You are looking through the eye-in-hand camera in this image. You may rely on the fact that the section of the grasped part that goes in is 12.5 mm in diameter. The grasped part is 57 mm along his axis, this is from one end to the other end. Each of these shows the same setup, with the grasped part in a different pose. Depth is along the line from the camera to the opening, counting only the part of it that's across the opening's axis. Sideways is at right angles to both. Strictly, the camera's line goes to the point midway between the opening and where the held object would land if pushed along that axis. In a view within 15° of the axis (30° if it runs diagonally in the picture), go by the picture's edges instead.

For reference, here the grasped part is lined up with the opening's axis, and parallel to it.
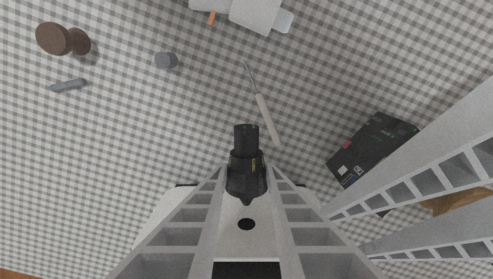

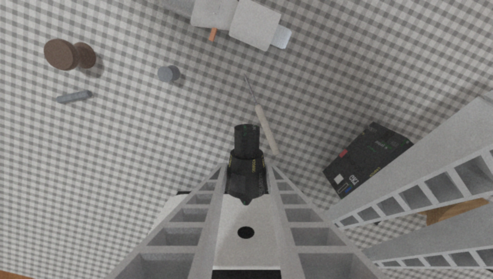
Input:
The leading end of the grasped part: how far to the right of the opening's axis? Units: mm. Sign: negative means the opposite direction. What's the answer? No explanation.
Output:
0
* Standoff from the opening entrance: 29 mm

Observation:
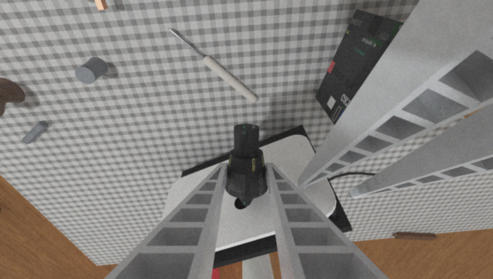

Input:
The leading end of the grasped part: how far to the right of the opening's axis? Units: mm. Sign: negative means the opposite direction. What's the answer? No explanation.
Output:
1
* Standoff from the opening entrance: 3 mm

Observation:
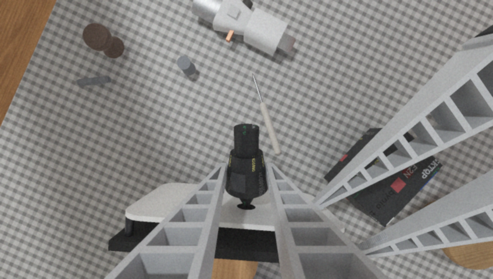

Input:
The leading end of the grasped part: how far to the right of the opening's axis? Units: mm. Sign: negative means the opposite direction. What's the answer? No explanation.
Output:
0
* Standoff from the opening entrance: 2 mm

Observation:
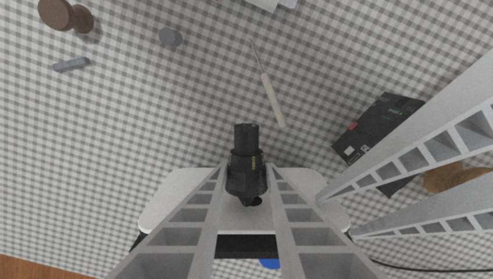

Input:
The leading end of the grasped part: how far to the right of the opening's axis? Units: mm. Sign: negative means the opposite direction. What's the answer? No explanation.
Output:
-5
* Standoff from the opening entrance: 0 mm

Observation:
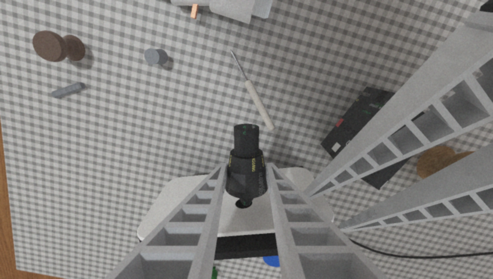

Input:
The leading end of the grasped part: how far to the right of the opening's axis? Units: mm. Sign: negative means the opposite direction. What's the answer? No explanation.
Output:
2
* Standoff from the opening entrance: 7 mm
